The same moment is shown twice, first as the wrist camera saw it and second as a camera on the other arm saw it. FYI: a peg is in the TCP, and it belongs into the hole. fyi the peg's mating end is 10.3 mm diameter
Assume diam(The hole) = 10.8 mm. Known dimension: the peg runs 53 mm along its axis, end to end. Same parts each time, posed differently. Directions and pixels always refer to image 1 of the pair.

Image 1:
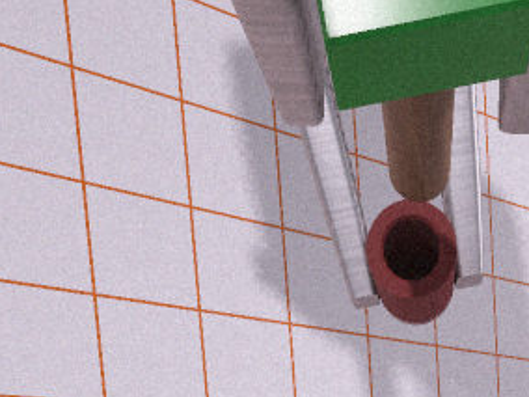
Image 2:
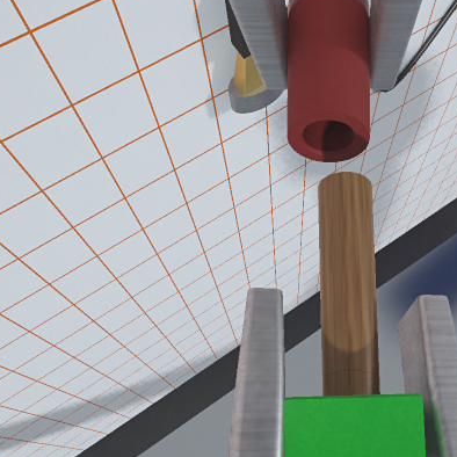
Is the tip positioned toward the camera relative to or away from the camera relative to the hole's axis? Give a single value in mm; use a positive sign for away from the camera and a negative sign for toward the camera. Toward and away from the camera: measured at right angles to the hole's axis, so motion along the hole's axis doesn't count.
8.1
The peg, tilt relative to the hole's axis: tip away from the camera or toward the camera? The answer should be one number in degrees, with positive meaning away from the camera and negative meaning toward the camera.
-5
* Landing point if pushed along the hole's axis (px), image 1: [421, 200]

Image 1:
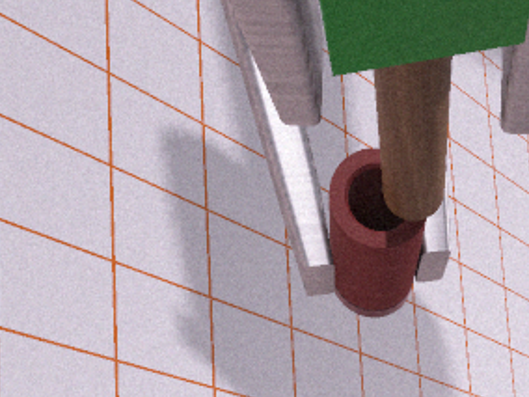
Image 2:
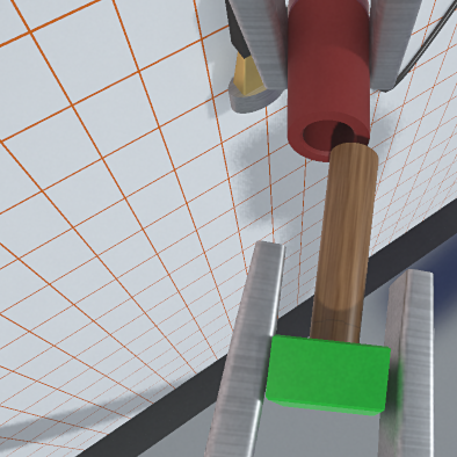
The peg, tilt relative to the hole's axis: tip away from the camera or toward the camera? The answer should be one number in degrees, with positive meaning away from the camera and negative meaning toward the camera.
1
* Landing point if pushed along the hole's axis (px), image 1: [411, 201]

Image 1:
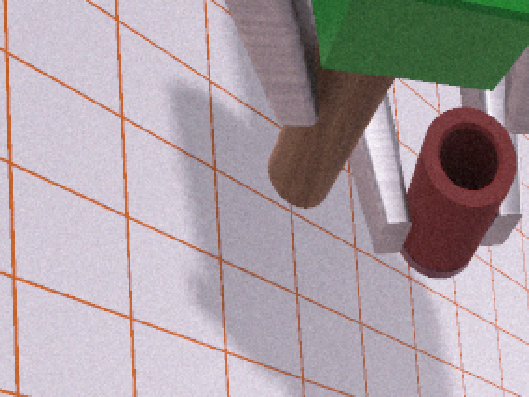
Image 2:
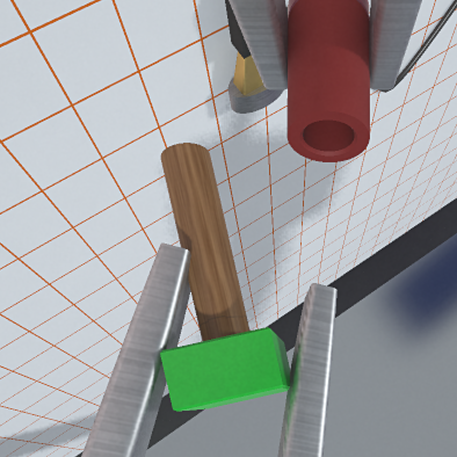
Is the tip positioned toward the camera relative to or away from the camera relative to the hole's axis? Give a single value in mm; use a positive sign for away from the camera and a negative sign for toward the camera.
-15.2
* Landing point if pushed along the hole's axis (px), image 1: [298, 183]

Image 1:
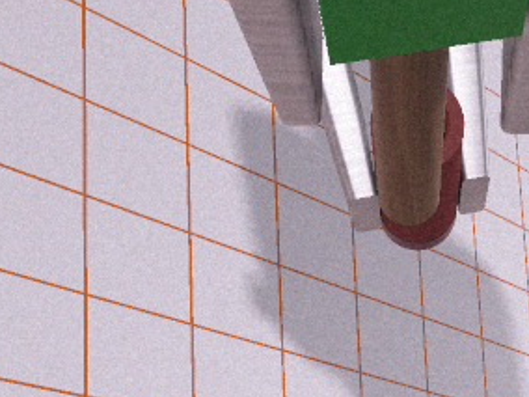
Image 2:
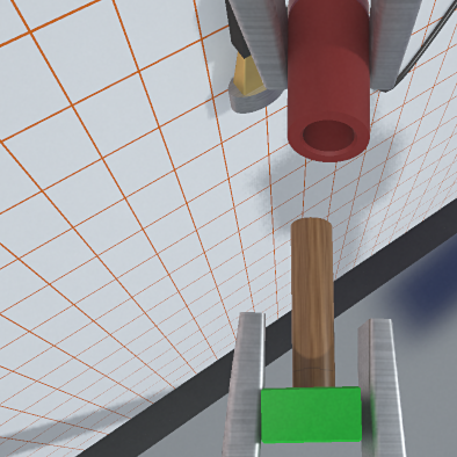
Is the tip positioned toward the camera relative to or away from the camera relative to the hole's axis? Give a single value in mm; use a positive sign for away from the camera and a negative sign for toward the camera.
-19.3
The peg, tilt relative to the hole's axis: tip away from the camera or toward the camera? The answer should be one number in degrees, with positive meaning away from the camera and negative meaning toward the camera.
-2
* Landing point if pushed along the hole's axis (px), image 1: [409, 230]

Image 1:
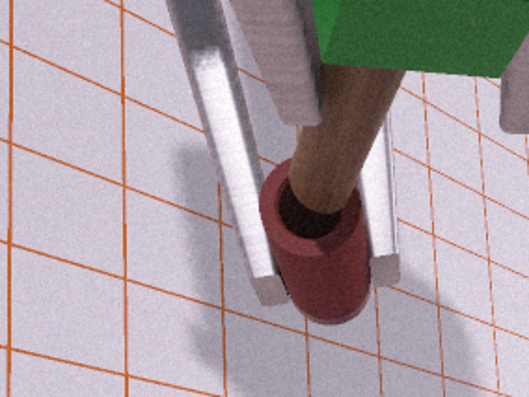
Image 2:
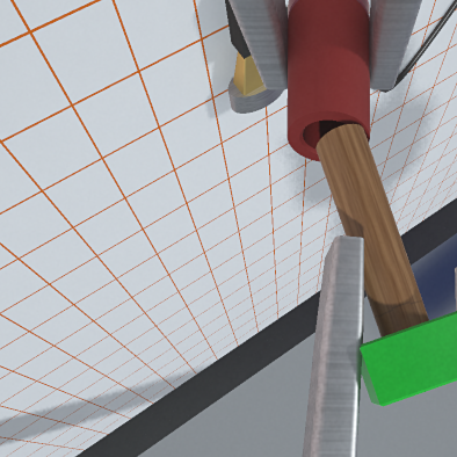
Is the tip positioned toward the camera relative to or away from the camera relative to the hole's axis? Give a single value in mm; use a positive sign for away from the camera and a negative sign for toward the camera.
2.3
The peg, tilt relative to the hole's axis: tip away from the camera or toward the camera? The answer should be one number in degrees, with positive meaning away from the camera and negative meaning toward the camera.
5
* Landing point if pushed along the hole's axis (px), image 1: [321, 188]

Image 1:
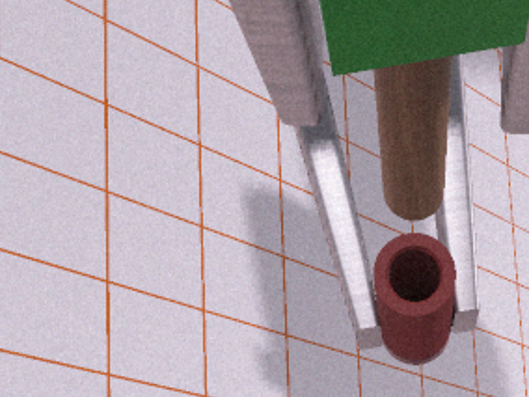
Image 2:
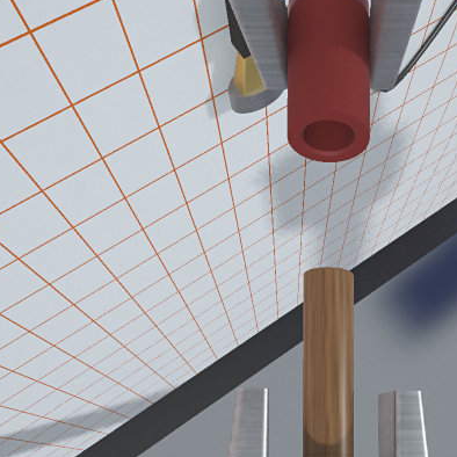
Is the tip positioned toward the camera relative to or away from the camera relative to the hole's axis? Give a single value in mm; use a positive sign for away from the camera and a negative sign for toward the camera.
0.0
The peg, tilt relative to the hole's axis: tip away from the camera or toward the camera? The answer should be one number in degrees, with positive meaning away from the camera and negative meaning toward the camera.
0
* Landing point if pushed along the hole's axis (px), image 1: [414, 274]
